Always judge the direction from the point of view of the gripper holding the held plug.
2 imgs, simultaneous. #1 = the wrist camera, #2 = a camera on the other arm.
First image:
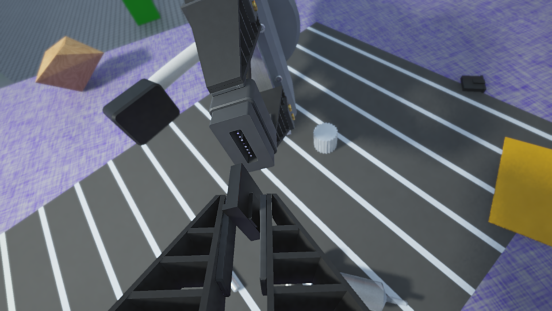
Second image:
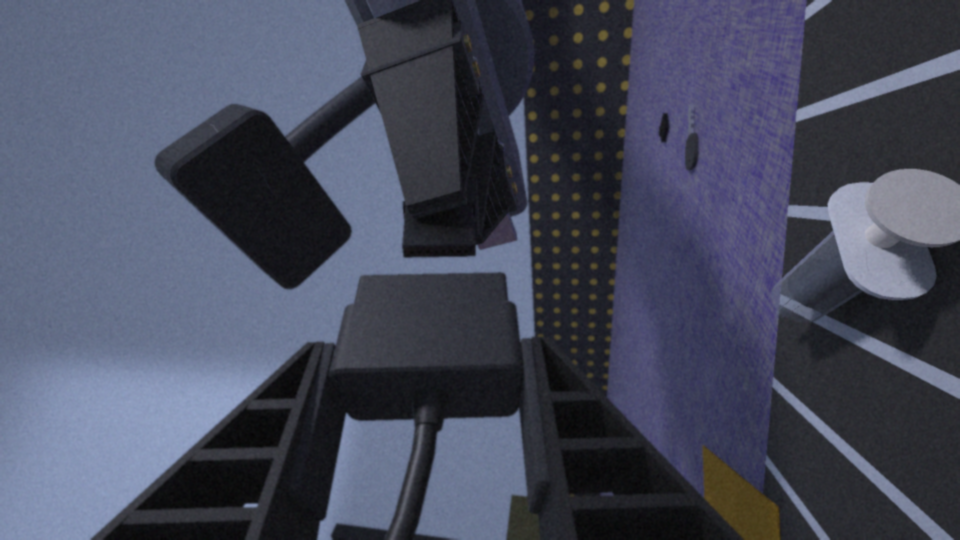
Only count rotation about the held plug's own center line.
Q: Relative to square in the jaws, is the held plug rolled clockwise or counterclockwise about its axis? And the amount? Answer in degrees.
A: Counterclockwise, 20°

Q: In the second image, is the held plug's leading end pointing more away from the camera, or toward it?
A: Toward

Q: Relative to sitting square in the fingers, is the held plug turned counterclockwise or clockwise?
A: Counterclockwise
